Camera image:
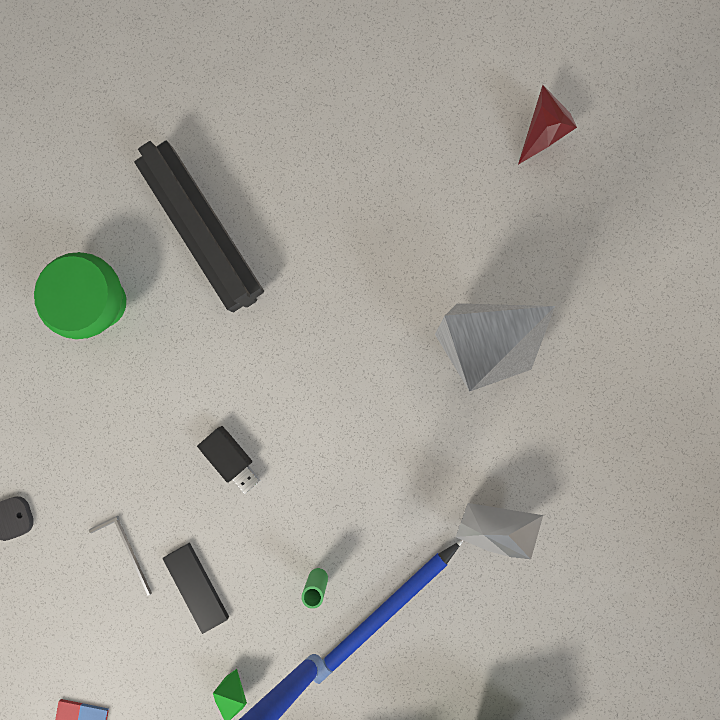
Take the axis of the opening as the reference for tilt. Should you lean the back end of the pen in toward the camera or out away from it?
away

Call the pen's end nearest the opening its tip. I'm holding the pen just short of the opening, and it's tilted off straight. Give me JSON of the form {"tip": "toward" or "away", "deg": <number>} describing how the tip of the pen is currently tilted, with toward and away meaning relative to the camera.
{"tip": "away", "deg": 16.1}

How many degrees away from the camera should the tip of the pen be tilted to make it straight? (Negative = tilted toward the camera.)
-16.1°

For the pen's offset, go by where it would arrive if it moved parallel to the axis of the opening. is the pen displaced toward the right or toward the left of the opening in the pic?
toward the right

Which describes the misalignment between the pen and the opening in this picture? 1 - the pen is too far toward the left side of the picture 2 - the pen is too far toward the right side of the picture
2

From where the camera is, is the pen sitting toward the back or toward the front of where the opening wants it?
back

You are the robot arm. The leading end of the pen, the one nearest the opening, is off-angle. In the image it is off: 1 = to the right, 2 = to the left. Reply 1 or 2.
1

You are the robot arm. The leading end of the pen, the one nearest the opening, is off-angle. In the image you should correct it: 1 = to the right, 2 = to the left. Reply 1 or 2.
2
